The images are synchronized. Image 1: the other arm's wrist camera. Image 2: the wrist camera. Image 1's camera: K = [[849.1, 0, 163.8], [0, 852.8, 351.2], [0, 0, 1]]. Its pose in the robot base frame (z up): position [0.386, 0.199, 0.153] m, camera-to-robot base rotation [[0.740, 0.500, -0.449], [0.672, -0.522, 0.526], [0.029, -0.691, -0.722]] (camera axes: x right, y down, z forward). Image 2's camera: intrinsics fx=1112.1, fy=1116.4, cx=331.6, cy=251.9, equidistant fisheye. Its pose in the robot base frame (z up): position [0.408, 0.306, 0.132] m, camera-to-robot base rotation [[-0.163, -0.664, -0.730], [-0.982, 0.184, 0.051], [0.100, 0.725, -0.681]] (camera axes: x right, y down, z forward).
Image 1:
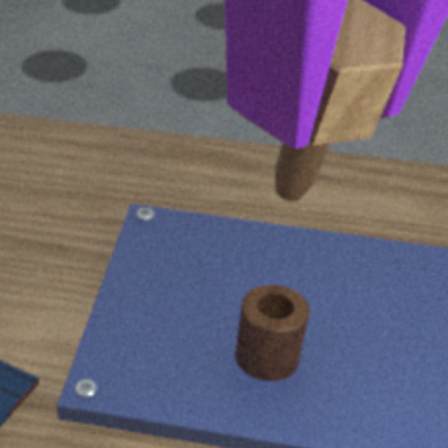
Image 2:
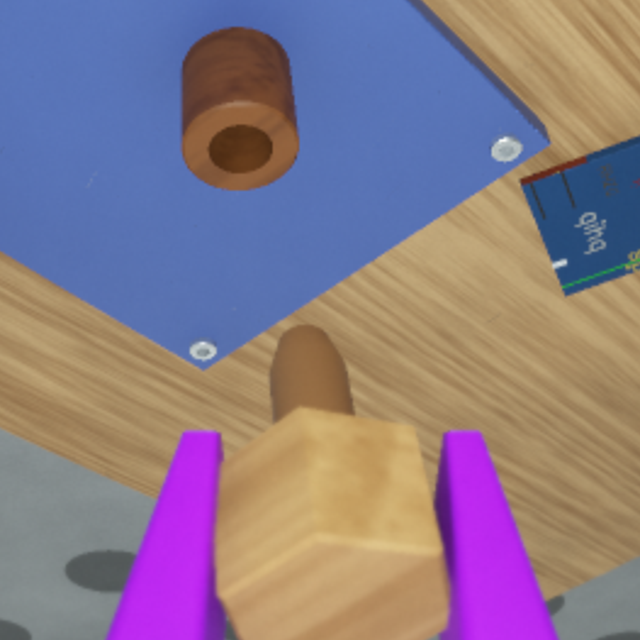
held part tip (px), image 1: [289, 191]
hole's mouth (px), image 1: [275, 306]
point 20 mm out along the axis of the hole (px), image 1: [287, 236]
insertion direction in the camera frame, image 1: [-0.03, 0.69, 0.72]
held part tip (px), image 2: [303, 344]
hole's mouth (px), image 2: [240, 149]
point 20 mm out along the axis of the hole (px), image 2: [247, 261]
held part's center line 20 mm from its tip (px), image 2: [323, 481]
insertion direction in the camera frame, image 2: [-0.10, -0.72, 0.68]
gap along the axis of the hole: 35 mm
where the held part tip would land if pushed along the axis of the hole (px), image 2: [281, 128]
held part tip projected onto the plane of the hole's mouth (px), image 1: [267, 323]

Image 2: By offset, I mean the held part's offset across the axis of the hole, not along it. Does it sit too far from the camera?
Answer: No.

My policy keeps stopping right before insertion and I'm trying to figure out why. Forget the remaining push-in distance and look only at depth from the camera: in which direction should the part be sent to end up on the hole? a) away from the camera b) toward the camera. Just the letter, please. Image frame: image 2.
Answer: a

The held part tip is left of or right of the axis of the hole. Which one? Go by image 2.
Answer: right

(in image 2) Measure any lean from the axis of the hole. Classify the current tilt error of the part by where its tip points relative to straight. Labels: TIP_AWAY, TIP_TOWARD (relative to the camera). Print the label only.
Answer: TIP_AWAY

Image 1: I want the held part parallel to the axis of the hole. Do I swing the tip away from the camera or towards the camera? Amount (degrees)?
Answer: 7.6 degrees towards

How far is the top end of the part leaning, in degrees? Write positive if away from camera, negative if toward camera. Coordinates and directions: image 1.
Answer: -7.6°
